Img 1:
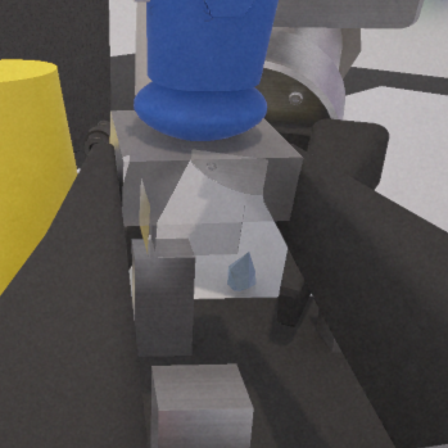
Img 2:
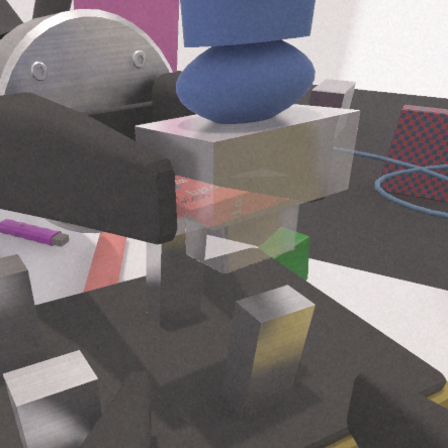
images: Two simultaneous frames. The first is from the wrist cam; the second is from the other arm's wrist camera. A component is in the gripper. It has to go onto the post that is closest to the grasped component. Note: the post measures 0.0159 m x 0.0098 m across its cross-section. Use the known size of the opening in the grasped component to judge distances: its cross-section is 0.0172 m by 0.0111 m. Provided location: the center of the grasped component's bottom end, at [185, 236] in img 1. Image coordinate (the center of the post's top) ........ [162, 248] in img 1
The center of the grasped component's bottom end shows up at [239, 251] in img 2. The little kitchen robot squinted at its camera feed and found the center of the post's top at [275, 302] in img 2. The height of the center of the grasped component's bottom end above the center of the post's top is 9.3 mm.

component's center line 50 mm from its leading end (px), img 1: [206, 32]
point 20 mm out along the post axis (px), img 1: [163, 179]
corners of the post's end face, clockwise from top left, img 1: [131, 239], [188, 238], [195, 257], [134, 258]
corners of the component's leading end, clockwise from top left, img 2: [184, 254], [253, 232], [296, 249], [223, 275]
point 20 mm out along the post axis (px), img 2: [292, 222]
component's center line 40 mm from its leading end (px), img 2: [246, 47]
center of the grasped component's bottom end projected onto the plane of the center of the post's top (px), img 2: [235, 286]
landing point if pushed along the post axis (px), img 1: [184, 269]

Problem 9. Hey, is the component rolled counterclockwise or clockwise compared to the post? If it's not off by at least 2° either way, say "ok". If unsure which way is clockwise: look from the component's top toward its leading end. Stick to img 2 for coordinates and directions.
counterclockwise

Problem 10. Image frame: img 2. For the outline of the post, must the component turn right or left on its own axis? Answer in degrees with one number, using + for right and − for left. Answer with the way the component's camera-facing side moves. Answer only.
-3

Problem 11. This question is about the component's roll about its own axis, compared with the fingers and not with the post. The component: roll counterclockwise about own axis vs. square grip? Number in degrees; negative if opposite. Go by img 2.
3

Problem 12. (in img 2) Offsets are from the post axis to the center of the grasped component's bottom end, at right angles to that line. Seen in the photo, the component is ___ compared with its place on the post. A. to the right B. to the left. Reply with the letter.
B

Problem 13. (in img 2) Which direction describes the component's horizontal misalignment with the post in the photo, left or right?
Left

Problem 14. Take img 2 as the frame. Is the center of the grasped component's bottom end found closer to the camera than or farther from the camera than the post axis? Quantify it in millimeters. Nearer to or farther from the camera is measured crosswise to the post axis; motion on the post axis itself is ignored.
farther, 5.0 mm

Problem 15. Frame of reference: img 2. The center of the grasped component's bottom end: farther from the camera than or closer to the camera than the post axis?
farther

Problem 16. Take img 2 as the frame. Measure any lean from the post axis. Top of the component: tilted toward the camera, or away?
Away

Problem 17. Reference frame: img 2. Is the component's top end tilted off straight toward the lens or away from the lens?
Away from the lens, 4 degrees.

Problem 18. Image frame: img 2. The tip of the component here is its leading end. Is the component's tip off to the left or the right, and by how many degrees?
The right, 6°

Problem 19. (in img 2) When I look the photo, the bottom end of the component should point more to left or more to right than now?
left
